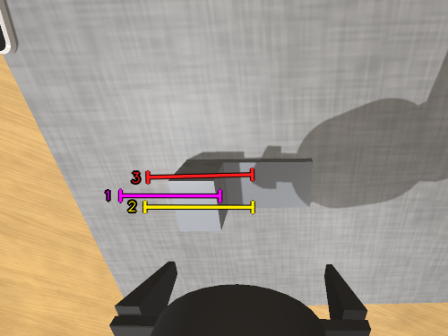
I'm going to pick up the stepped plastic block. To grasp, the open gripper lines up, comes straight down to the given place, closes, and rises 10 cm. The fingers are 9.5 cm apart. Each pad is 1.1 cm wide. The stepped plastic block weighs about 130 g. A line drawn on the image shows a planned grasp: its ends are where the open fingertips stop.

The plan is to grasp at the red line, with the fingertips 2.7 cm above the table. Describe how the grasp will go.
It's held firmly, and lifts cleanly.
